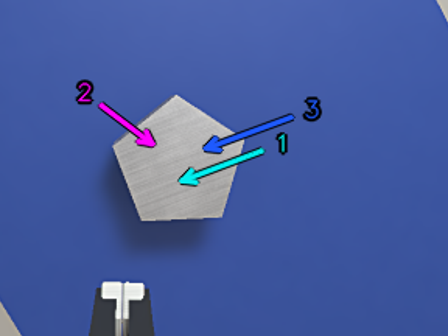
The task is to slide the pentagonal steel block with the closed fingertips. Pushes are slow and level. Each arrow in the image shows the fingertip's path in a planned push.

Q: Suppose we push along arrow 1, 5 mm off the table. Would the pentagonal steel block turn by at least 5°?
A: Yes
